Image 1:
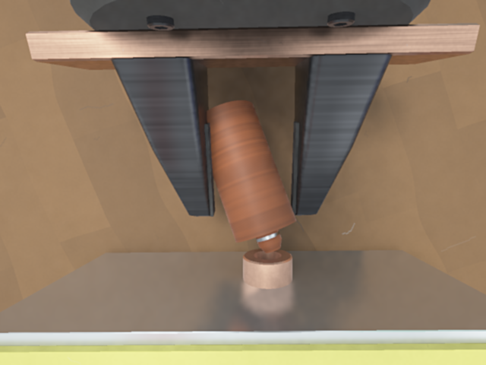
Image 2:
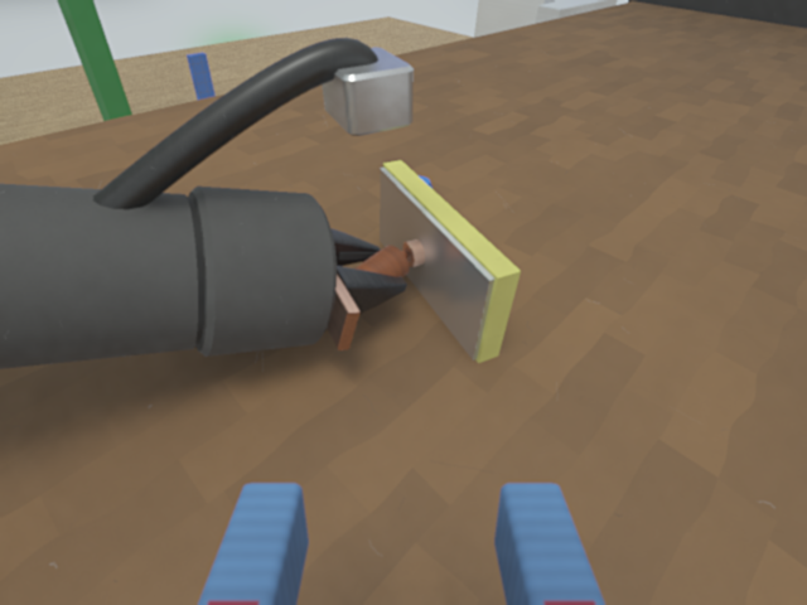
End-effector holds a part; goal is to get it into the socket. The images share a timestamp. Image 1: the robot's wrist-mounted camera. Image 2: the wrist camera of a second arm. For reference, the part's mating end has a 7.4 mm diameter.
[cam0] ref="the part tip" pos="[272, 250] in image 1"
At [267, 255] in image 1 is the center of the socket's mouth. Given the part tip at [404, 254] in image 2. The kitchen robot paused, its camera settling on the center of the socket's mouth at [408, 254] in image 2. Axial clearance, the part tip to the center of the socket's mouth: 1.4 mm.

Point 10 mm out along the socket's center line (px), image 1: [267, 222]
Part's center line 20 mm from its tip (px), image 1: [250, 188]
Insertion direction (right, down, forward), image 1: [0.01, 1.00, 0.06]
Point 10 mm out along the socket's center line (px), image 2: [392, 258]
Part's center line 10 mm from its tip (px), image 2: [392, 263]
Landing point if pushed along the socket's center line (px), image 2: [406, 253]
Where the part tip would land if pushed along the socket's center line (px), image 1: [273, 254]
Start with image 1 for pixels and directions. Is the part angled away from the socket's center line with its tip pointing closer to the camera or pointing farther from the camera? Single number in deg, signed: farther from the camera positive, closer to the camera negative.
-8
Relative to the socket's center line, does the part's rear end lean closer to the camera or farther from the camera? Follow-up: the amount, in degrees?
8° farther
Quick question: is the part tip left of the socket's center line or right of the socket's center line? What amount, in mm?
2 mm right
